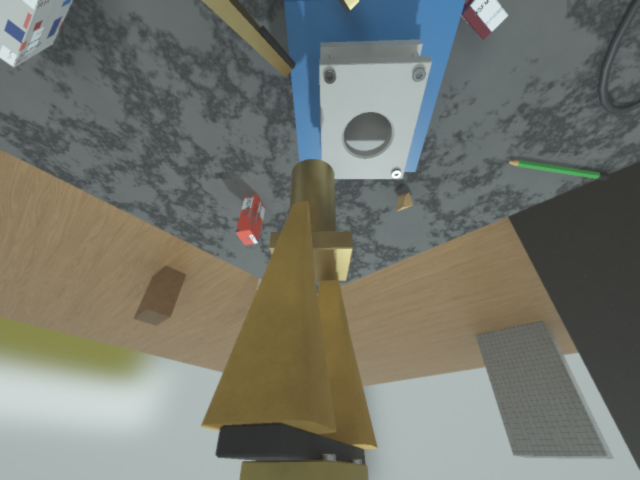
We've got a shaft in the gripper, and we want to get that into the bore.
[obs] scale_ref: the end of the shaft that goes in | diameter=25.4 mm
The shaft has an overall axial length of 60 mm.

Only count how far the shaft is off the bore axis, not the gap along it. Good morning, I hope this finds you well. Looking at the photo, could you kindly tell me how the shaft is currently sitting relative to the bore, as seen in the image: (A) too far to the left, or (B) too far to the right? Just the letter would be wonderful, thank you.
A
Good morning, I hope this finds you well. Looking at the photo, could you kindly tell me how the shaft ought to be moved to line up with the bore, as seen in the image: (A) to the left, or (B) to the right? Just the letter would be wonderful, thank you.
B
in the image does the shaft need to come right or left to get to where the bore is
right
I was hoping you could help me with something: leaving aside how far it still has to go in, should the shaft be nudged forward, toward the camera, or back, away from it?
forward
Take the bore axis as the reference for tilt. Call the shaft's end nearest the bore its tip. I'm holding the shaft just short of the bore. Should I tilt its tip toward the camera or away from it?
Away from the camera.
